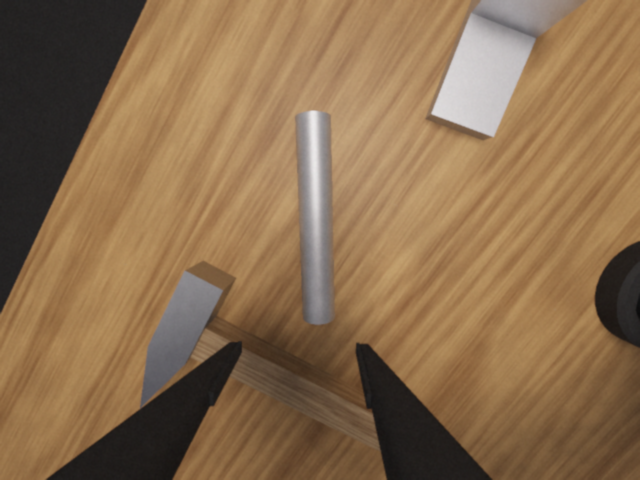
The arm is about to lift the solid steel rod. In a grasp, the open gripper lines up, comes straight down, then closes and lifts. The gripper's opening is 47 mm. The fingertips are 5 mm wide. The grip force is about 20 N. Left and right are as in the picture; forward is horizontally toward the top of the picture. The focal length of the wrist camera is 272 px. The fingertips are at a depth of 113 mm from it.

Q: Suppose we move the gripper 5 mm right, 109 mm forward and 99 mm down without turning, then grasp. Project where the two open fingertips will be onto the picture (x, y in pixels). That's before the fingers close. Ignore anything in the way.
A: (283, 128) and (350, 129)

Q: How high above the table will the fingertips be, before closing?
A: 11 mm

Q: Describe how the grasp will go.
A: It swings in the fingers, since they grip too far from its center of mass.
